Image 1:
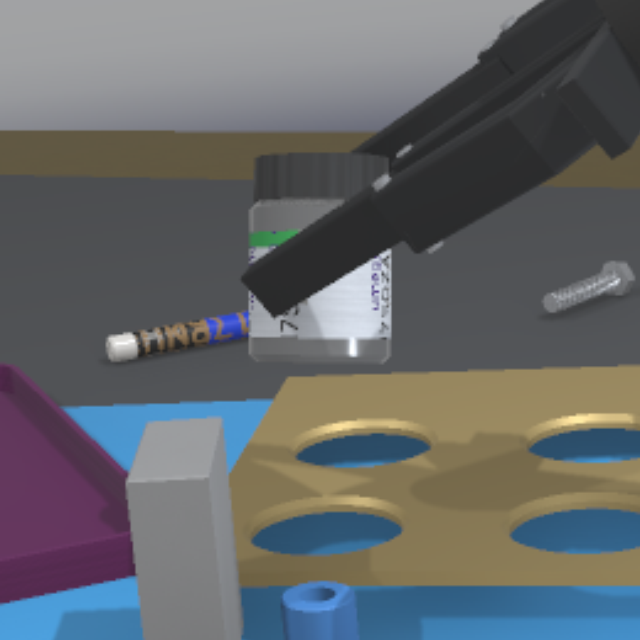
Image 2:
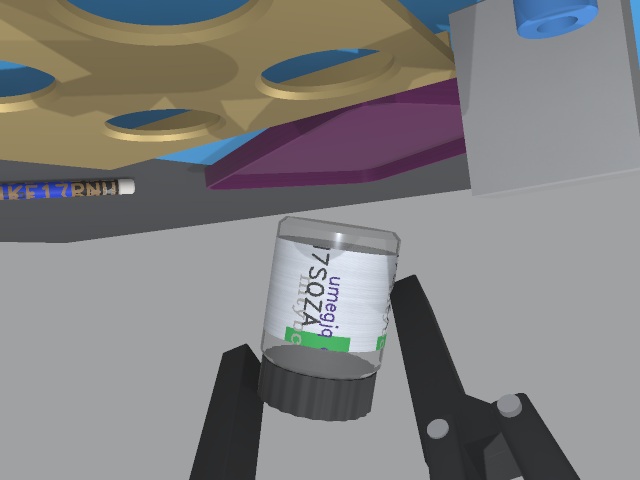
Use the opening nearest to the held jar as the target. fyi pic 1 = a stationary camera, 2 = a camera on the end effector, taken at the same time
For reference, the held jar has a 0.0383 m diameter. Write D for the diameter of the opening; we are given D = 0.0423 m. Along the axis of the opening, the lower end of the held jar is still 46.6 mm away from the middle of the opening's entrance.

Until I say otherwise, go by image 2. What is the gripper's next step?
Tilt the held jar's tail end 15.6 deg right and 4.7 deg toward the camera, pivoting on its leading end. Move the held jar 1.7 mm right and 1.5 mm away from the camera. Then slide it straight in.
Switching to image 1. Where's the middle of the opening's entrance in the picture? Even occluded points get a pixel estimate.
[325, 524]
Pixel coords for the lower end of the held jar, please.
[319, 362]
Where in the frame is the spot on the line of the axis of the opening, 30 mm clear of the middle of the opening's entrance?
[316, 421]
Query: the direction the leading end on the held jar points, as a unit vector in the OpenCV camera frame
[-0.01, 1.00, -0.02]
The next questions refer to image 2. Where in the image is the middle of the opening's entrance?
[328, 77]
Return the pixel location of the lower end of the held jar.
[340, 224]
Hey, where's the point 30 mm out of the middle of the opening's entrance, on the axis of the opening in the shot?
[339, 171]
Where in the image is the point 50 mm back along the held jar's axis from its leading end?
[316, 381]
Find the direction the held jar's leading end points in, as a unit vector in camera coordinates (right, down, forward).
[0.15, -0.99, -0.06]
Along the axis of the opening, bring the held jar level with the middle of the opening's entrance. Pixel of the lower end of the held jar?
[322, 76]
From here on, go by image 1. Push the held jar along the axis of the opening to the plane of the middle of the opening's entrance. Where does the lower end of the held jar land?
[333, 523]
